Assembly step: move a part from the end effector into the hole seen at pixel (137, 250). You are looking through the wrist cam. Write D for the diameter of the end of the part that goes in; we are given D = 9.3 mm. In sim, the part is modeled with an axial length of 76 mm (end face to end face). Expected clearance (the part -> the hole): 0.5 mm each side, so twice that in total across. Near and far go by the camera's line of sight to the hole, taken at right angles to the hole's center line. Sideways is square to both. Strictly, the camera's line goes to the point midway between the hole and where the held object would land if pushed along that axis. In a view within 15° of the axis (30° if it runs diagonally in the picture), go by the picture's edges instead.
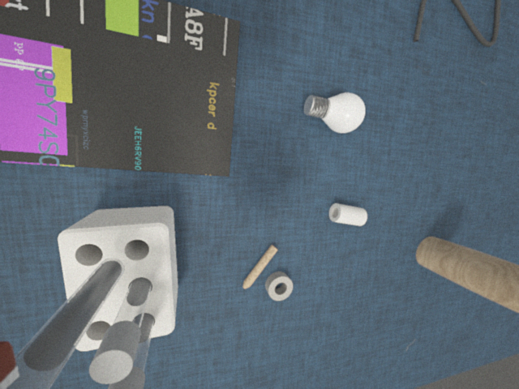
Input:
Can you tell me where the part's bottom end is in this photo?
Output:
[112, 267]
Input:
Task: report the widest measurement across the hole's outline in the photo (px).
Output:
25 px
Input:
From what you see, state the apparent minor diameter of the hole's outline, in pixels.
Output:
21 px
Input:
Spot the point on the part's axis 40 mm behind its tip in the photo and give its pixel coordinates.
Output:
[50, 348]
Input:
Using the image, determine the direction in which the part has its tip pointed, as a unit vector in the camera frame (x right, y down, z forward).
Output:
[-0.25, -0.17, 0.95]
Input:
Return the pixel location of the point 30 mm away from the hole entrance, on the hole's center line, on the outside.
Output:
[117, 286]
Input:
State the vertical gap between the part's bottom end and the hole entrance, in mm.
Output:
11 mm
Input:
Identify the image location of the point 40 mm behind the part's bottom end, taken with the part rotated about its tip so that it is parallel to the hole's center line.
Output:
[58, 348]
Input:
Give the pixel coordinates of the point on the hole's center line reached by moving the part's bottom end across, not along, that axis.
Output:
[131, 261]
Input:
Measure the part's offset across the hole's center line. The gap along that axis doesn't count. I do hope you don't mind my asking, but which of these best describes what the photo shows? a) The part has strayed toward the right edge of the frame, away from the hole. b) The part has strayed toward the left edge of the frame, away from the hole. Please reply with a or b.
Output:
b
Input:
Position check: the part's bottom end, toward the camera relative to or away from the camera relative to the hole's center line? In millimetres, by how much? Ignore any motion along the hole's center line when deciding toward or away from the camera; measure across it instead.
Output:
Away, 5 mm
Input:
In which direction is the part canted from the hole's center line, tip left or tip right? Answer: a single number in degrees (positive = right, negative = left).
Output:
2
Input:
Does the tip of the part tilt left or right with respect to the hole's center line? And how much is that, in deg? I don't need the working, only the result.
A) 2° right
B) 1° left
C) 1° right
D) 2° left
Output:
A
